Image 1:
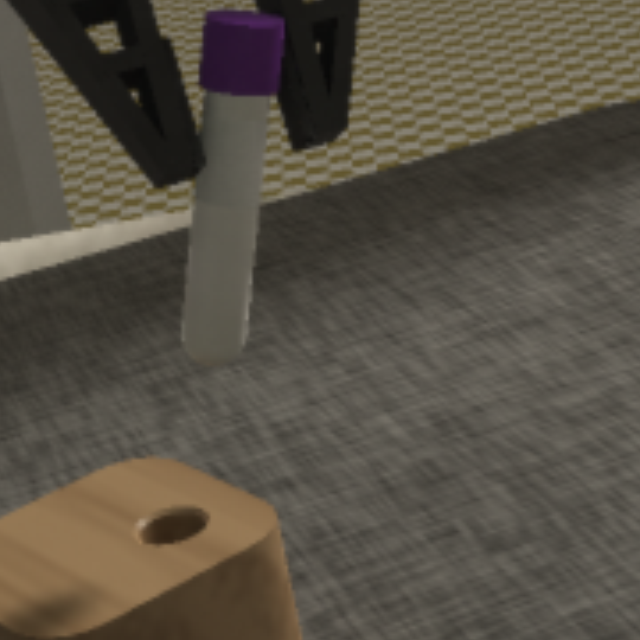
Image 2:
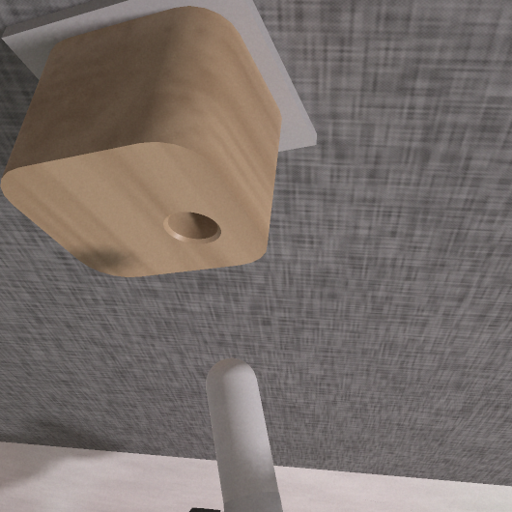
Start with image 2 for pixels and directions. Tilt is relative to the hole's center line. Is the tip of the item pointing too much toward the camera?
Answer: No
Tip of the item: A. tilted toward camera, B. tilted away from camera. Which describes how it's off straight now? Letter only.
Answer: B
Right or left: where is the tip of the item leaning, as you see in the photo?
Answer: left
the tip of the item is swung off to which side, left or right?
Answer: left
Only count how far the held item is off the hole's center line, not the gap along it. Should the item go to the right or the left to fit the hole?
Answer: It should go to the left.
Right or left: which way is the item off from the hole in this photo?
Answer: It's off to the right.
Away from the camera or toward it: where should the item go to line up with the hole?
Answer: Toward it
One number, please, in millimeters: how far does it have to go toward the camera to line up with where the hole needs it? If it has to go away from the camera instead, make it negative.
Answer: +3 mm
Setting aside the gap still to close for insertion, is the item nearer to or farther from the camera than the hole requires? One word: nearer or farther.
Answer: farther
